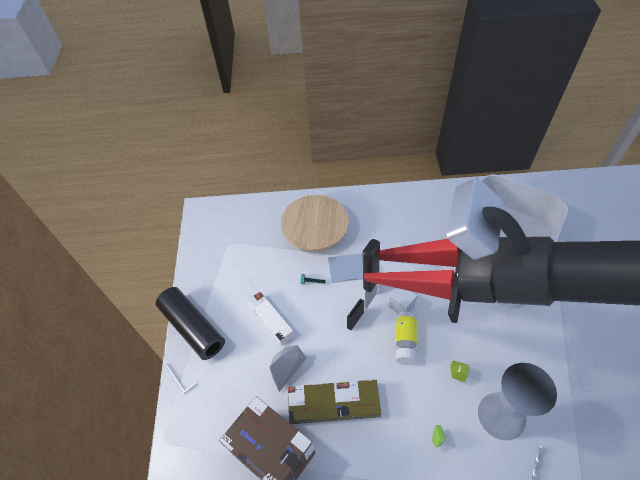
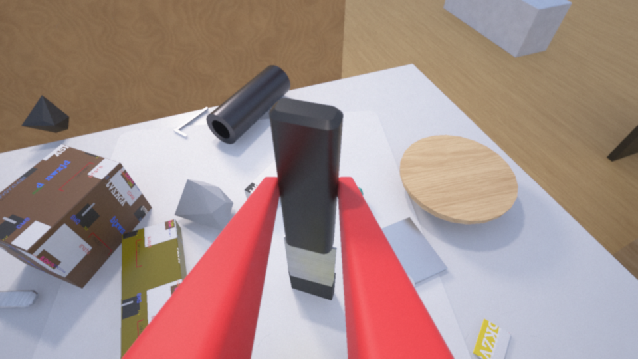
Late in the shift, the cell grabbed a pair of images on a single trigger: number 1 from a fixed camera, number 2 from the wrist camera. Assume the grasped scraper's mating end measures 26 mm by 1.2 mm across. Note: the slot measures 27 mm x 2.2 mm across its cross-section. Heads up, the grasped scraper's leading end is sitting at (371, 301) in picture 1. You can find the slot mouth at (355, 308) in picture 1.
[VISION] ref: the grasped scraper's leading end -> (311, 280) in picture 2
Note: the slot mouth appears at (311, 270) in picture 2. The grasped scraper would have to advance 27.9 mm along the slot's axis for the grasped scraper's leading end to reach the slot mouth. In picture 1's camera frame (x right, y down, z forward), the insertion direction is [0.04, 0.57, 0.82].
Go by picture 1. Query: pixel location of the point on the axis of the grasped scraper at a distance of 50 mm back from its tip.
(371, 280)
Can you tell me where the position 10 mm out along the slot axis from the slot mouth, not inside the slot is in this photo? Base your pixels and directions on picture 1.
(355, 305)
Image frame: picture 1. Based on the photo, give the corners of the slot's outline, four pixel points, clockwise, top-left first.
(360, 300), (362, 301), (350, 317), (349, 316)
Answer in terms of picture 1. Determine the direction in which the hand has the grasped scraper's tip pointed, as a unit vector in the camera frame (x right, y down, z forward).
[0.08, 0.59, 0.81]
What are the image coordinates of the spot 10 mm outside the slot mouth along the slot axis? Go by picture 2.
(311, 264)
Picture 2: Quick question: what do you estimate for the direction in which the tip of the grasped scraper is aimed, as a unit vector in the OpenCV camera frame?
[-0.01, 0.67, 0.74]
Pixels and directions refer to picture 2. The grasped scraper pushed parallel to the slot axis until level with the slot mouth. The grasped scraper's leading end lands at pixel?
(312, 298)
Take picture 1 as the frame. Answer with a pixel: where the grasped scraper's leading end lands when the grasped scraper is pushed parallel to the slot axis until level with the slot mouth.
(370, 311)
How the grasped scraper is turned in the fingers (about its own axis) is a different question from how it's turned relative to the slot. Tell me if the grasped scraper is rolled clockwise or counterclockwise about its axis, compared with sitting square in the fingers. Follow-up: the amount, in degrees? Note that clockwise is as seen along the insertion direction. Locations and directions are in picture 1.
clockwise, 16°
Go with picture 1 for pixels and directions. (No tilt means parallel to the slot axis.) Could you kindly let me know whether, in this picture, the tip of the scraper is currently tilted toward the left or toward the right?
The tip is tilted toward the right.
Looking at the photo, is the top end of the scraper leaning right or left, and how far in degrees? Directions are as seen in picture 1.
Left, 2°
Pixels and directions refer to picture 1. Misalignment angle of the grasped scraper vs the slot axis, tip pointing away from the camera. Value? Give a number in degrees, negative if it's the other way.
-1
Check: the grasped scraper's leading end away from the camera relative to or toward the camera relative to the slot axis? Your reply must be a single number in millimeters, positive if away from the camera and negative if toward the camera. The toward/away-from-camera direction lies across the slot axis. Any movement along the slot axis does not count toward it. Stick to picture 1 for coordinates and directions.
-2.9
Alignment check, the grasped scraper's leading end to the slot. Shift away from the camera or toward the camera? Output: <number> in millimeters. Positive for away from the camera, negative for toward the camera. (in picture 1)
+2.9
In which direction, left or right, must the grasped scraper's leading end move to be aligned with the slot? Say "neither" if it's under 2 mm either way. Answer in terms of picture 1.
left
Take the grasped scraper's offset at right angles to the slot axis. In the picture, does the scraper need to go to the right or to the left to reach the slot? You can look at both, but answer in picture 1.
It needs to go to the left.
